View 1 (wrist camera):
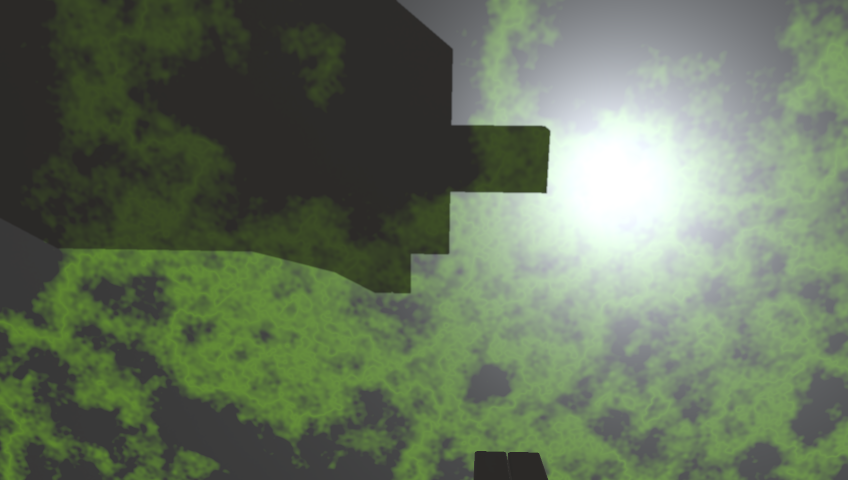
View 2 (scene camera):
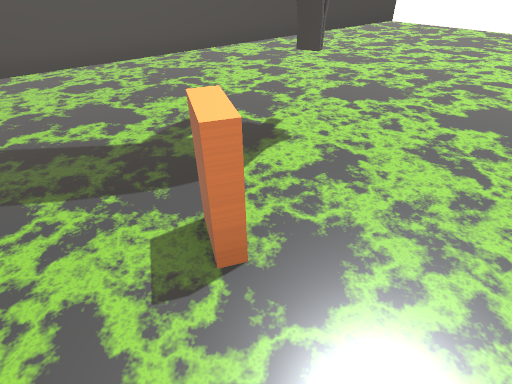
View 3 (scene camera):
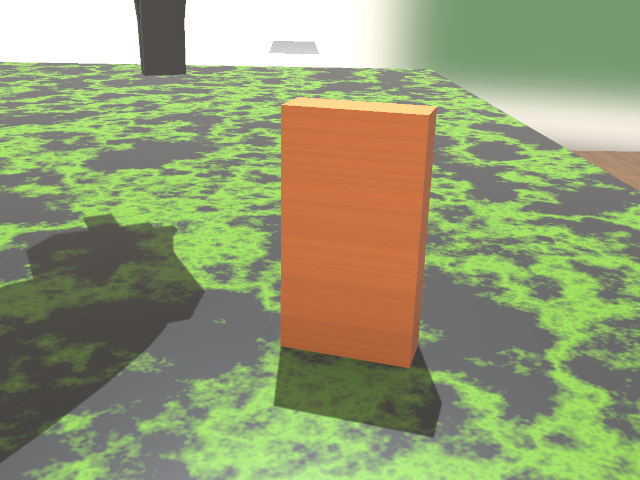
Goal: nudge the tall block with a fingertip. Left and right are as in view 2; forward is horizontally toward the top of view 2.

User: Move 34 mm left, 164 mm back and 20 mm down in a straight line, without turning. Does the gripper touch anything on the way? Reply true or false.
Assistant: false
